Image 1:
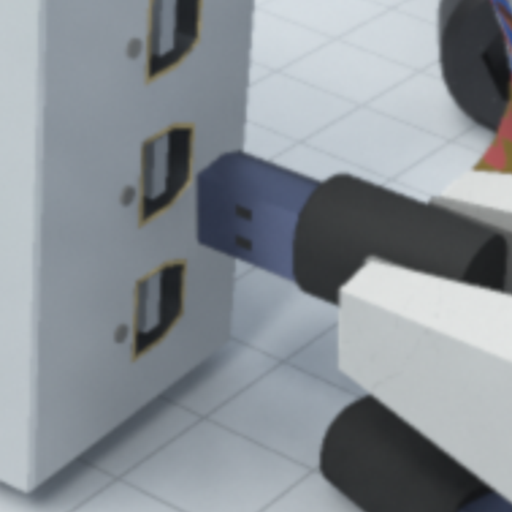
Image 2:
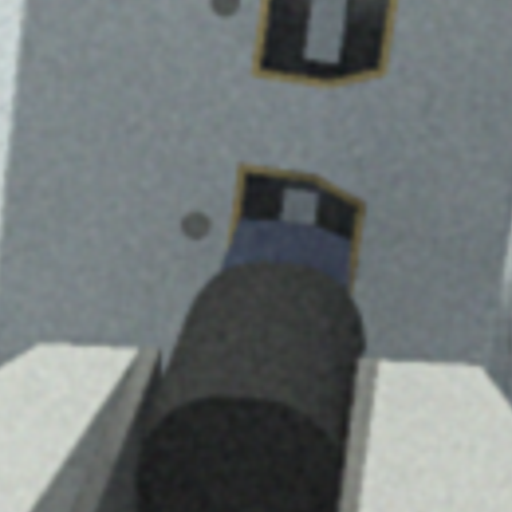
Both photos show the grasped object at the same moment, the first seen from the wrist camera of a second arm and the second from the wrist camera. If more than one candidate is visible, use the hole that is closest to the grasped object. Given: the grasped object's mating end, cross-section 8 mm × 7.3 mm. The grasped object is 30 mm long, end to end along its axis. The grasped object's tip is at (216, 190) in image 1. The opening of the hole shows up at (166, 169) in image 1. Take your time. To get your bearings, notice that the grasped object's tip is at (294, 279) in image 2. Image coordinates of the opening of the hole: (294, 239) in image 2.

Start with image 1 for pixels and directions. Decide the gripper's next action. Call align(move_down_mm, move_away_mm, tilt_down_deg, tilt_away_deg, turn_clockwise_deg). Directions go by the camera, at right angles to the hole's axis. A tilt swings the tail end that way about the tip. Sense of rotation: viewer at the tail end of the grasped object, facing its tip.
align(-0.2, -0.8, 0, 0, 7)
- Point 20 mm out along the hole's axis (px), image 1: (339, 236)
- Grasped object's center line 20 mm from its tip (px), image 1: (391, 259)
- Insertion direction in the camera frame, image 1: [-0.87, -0.33, 0.37]
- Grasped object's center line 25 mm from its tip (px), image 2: (249, 461)
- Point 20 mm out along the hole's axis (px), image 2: (262, 362)
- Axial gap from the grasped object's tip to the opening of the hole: 5.5 mm
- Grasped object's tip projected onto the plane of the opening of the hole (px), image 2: (301, 249)
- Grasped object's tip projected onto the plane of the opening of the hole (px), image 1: (169, 172)
